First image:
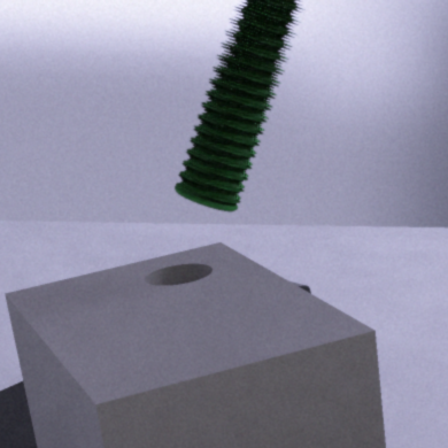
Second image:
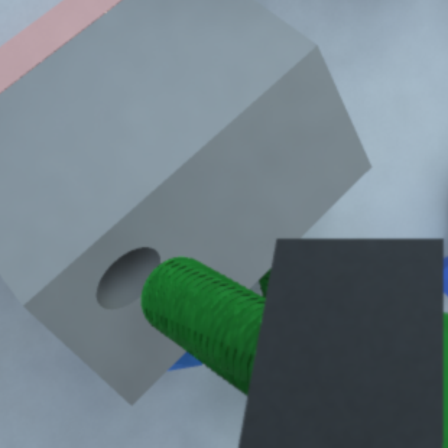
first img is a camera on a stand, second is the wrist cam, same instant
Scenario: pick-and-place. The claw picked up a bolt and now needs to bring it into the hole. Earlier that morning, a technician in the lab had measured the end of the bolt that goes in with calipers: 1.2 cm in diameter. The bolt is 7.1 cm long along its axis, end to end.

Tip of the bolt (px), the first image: [205, 200]
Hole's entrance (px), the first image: [178, 274]
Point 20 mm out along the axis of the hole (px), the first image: [161, 164]
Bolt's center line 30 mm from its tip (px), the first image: [262, 28]
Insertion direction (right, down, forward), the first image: [0.15, 0.91, 0.38]
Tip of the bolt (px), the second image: [173, 292]
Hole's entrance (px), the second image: [129, 278]
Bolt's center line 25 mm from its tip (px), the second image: [244, 337]
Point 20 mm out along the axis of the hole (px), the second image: [192, 351]
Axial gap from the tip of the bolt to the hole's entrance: 13.0 mm
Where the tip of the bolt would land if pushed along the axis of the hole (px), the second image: [133, 246]
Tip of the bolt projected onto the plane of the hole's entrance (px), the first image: [215, 271]

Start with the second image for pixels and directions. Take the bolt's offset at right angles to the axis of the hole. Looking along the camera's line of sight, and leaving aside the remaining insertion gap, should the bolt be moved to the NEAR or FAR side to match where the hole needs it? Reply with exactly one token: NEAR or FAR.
FAR

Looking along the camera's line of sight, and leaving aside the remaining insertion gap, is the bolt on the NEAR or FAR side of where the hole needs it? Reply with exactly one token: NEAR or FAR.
NEAR

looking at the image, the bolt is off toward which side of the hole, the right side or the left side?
the right side

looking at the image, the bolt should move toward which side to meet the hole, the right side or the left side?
the left side

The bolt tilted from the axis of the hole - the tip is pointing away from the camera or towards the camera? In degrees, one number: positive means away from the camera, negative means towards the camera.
26

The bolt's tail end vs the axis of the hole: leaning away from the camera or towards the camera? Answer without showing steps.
Towards

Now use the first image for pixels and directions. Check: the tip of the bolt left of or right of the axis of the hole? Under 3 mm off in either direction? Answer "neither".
Right

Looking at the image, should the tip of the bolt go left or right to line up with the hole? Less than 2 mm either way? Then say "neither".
Left

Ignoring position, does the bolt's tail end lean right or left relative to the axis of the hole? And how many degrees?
Right, 26°
